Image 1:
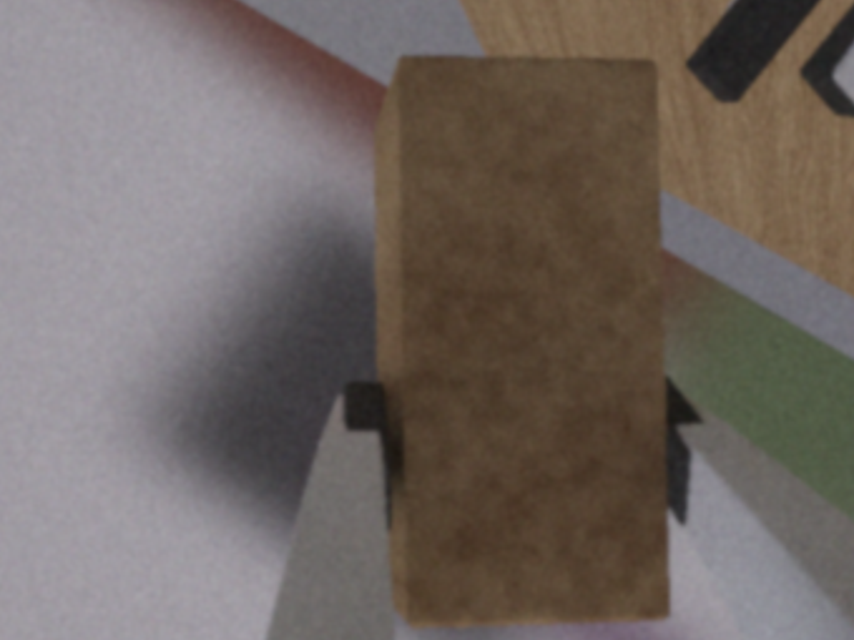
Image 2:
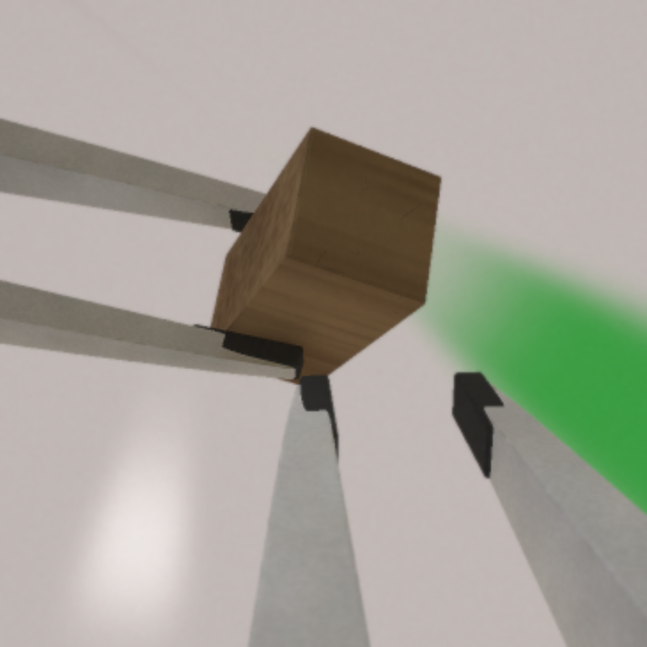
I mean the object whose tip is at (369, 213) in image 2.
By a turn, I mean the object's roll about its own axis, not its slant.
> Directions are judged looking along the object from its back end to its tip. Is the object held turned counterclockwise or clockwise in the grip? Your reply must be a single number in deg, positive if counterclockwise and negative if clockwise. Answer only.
-5
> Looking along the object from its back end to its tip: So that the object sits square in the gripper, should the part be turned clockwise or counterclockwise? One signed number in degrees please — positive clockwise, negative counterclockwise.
-5
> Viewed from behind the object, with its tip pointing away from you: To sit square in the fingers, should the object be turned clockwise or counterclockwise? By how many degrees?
Counterclockwise, 5°
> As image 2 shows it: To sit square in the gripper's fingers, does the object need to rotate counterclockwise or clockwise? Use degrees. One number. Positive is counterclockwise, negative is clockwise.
-5
